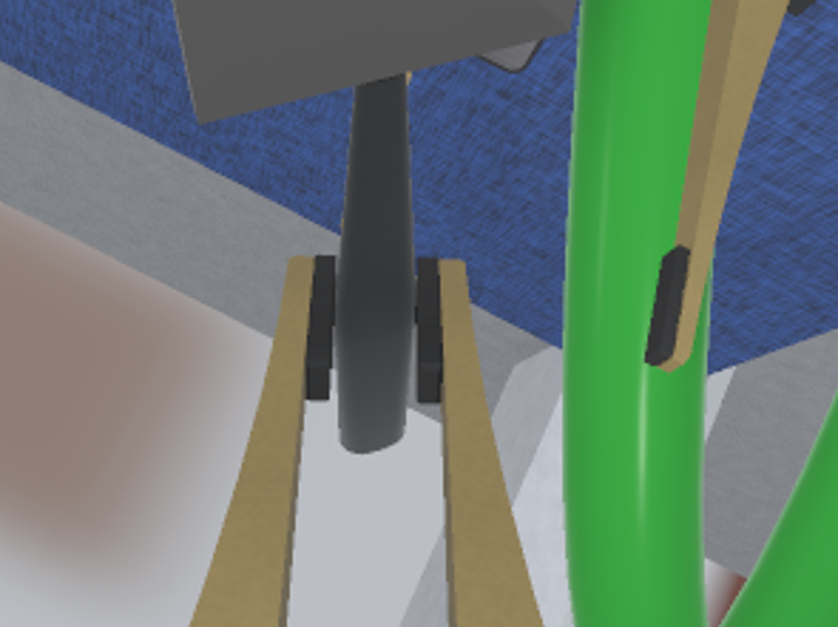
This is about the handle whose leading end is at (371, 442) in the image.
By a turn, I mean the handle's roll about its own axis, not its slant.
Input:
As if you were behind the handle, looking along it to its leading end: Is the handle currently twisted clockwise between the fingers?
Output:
no
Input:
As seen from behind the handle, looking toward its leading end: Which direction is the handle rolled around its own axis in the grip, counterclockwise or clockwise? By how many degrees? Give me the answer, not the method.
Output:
counterclockwise, 17°
